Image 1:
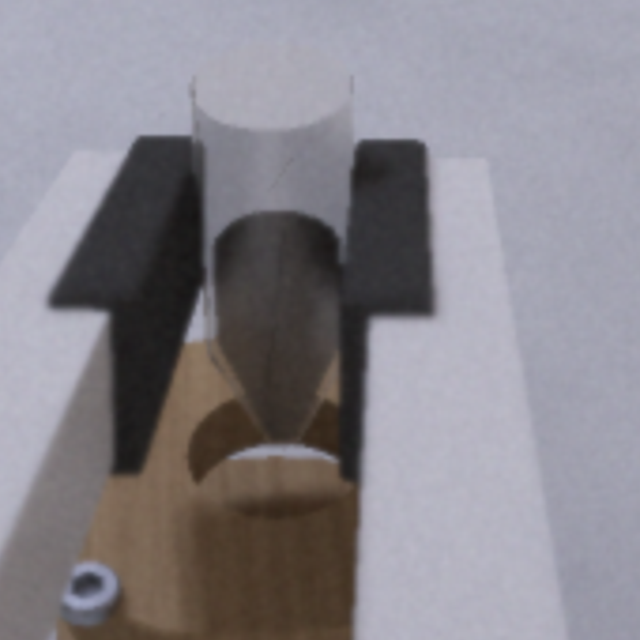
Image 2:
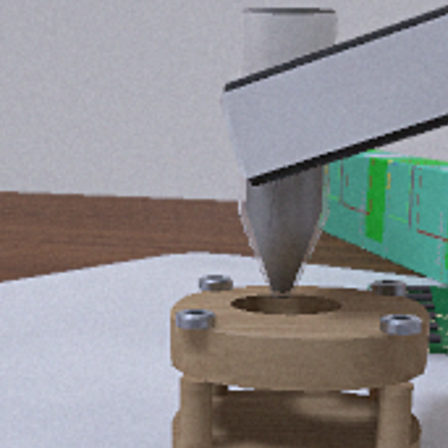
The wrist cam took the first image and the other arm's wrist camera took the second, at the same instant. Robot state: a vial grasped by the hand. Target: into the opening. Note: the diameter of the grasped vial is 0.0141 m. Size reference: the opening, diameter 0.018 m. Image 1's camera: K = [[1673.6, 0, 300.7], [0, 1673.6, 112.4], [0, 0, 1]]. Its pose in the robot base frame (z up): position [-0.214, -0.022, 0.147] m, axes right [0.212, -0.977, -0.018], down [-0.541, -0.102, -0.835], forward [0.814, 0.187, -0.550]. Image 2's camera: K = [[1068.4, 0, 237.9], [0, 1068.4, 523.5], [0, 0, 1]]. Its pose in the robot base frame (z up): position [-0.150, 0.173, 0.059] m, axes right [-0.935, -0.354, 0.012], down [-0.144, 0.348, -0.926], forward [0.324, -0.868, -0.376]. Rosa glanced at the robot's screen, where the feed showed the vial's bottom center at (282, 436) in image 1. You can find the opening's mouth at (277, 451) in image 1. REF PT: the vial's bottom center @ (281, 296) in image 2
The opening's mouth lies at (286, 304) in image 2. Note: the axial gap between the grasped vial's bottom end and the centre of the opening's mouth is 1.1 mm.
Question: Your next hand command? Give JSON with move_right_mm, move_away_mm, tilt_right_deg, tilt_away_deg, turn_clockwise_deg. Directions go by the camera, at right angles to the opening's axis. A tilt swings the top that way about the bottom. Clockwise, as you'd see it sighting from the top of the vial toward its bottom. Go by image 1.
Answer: {"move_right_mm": -0.6, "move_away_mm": -0.9, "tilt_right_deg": 0, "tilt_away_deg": 0, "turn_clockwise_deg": 0}
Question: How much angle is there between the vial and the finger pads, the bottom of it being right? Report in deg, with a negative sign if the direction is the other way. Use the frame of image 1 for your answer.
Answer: 0
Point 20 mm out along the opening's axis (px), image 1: (271, 296)
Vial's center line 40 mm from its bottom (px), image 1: (271, 100)
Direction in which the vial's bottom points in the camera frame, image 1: [0.02, 0.83, 0.55]
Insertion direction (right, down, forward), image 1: [0.02, 0.83, 0.55]
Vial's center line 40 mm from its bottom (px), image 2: (288, 23)
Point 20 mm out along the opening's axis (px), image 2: (289, 174)
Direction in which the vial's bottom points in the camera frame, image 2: [-0.01, 0.93, 0.38]
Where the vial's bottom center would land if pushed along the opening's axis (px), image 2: (281, 303)
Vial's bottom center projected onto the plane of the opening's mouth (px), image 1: (283, 444)
